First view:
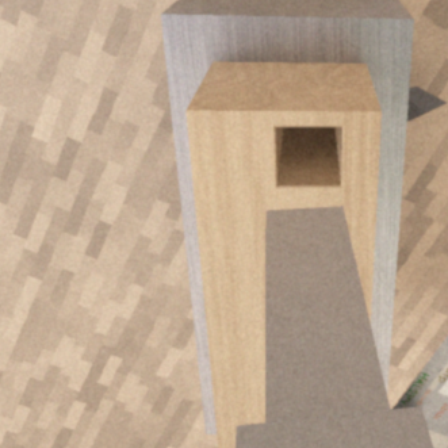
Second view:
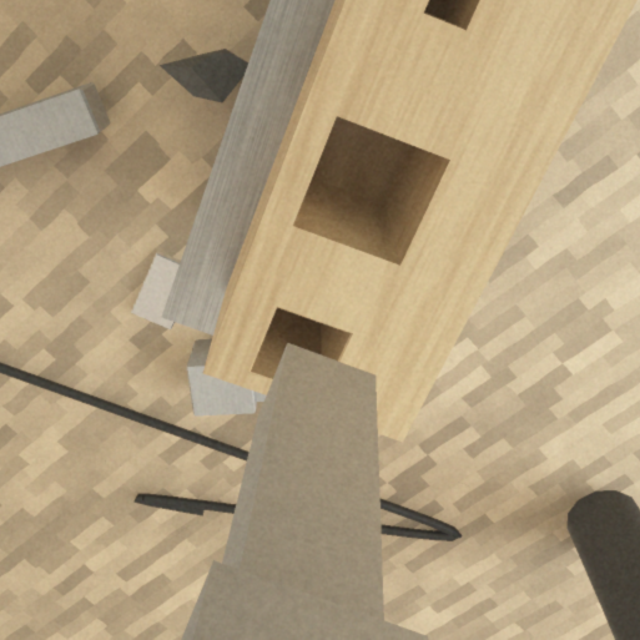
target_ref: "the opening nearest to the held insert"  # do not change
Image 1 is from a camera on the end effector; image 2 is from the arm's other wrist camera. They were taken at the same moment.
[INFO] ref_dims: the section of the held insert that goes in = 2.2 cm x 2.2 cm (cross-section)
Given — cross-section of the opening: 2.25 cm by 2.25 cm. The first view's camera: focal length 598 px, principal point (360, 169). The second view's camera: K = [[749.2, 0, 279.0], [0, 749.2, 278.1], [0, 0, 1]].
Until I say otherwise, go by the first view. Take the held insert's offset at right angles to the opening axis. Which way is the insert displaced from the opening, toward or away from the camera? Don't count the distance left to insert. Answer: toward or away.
away
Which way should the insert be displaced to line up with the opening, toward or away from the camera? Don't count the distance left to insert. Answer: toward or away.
toward
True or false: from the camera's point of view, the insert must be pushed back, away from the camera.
False
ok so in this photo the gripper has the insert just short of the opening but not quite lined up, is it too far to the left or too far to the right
too far to the left
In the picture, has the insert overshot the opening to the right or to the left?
It has overshot to the left.
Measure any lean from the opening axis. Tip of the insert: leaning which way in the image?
Left
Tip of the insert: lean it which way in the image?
Right
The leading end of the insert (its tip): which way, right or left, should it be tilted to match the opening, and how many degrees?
Right, 4°
